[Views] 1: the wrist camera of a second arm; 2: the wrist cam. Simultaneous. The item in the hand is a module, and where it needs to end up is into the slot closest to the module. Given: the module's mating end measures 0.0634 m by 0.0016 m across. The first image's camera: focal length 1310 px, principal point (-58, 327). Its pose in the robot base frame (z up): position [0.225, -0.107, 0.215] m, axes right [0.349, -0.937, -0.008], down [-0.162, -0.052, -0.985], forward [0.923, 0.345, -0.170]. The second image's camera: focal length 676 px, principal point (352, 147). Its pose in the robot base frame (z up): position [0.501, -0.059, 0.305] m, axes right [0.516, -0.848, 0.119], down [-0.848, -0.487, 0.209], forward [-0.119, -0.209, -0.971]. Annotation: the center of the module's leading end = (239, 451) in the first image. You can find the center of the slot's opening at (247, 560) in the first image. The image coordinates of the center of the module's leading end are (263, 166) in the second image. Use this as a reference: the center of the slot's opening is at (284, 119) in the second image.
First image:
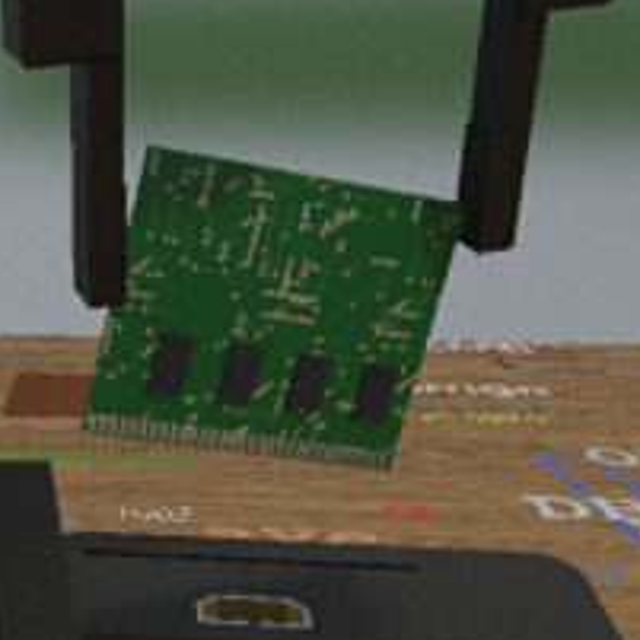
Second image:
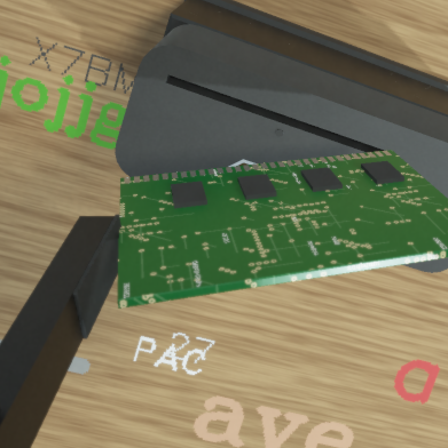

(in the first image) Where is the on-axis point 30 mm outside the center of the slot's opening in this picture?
(253, 418)

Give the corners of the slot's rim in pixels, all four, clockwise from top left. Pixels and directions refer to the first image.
(86, 549), (414, 565), (416, 571), (85, 554)

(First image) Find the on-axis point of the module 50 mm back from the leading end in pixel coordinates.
(308, 191)

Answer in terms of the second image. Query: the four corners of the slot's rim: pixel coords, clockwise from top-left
(169, 75), (394, 153), (391, 161), (167, 83)

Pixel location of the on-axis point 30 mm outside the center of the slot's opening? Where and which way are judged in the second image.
(280, 159)

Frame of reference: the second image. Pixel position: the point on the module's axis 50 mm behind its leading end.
(318, 264)

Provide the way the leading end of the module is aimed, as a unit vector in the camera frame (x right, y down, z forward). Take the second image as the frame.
[-0.30, -0.30, 0.90]

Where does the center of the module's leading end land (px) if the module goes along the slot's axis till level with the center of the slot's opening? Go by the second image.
(269, 131)

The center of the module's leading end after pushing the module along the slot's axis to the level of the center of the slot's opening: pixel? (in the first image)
(234, 570)

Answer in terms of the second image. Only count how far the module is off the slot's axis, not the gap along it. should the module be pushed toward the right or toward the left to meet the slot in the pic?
toward the right

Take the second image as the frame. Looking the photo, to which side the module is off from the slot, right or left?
Left

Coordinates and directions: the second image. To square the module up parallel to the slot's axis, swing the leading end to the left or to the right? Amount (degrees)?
right, 13°

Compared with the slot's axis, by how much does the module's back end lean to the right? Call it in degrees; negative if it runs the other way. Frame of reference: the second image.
13

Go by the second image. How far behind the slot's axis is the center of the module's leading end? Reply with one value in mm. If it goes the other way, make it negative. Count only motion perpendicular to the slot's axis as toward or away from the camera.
4

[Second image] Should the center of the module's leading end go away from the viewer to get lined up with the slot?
no

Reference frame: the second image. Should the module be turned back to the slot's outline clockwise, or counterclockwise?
clockwise

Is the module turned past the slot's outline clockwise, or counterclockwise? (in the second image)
counterclockwise

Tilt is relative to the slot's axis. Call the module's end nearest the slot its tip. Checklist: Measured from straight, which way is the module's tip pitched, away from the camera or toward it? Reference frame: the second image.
The tip is pitched 3° away from the camera.

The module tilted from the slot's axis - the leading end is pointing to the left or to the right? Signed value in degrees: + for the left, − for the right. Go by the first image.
12

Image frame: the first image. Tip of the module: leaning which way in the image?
Left
